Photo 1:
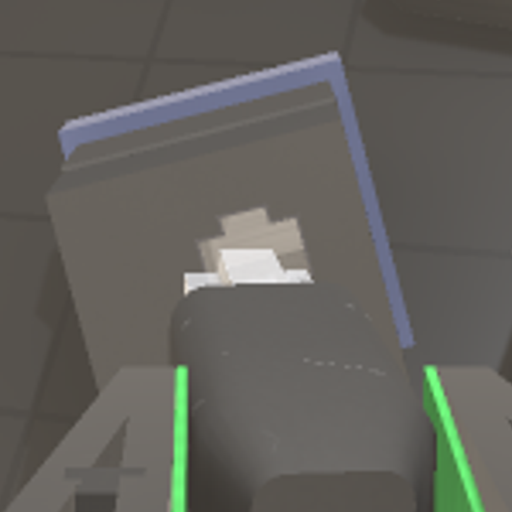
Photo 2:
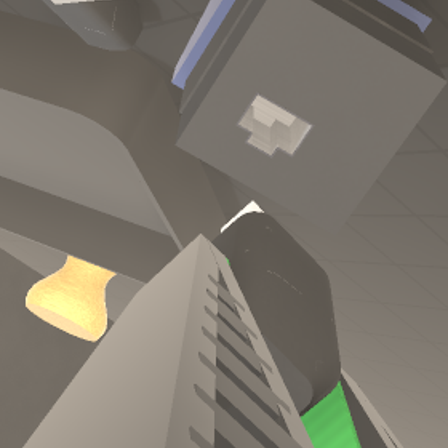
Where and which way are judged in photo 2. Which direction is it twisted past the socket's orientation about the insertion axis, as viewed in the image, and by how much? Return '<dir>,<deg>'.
clockwise,15

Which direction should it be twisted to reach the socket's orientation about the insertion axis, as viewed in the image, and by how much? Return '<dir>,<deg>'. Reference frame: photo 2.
counterclockwise,15

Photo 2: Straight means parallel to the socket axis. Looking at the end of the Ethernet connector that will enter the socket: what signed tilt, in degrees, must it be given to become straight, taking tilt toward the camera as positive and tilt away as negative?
9°

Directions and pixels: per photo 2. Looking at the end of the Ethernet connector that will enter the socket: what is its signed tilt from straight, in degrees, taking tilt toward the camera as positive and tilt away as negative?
-9°

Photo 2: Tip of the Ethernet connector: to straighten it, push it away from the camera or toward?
Toward

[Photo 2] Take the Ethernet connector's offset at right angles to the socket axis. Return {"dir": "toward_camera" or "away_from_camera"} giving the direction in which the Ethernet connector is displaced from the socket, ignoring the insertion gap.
{"dir": "away_from_camera"}

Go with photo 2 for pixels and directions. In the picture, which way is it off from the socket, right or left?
left

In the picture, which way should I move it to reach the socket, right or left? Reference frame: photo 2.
right
